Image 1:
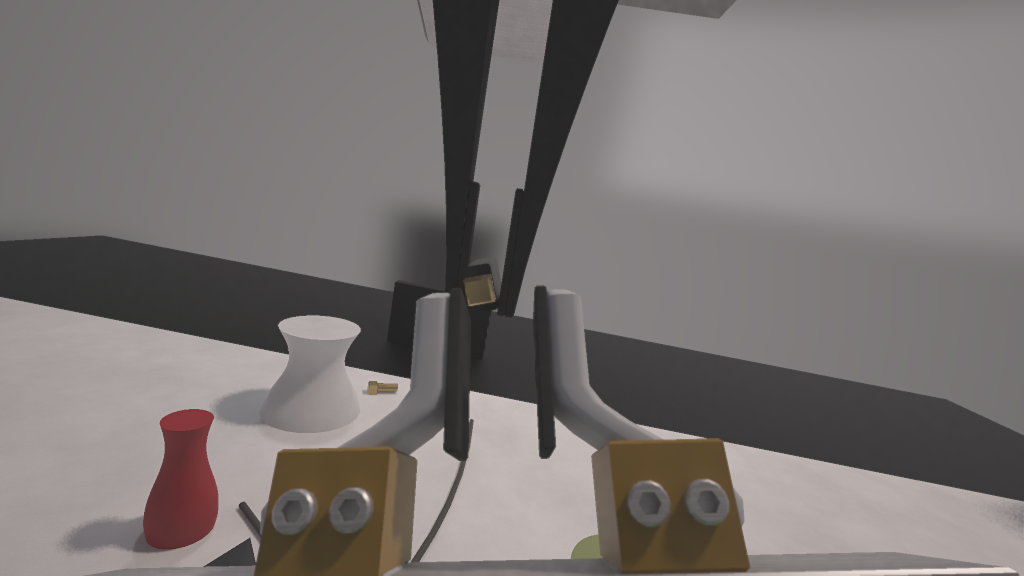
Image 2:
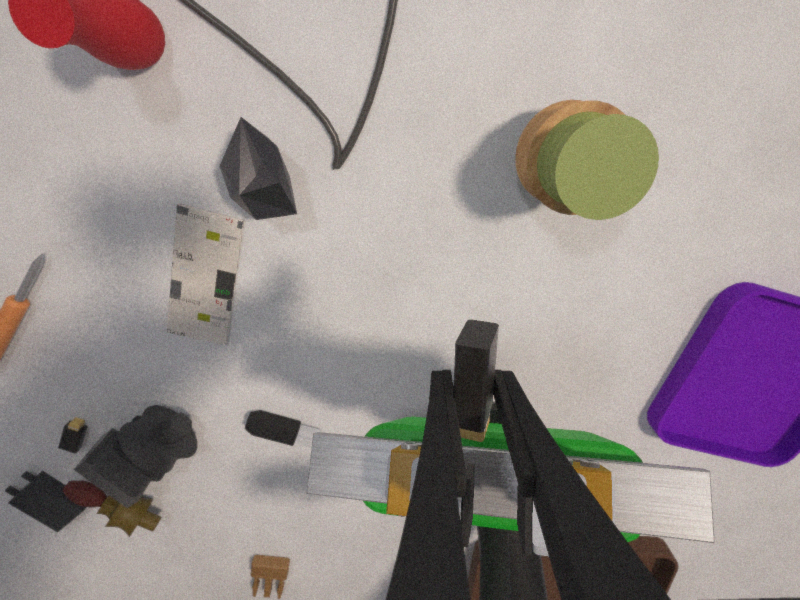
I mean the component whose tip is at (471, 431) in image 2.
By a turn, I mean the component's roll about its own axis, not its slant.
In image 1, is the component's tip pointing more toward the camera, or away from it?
toward

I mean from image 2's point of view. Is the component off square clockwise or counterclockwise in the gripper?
clockwise

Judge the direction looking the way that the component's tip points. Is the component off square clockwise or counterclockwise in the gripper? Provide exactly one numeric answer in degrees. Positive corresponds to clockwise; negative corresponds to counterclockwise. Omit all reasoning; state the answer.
19.2
